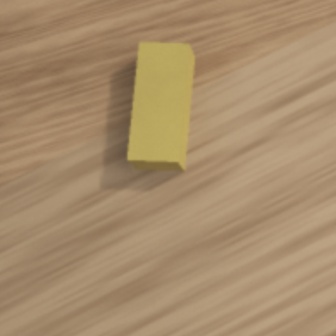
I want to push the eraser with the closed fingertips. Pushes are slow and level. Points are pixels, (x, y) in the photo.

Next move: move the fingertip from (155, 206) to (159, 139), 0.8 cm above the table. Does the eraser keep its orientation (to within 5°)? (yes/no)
yes
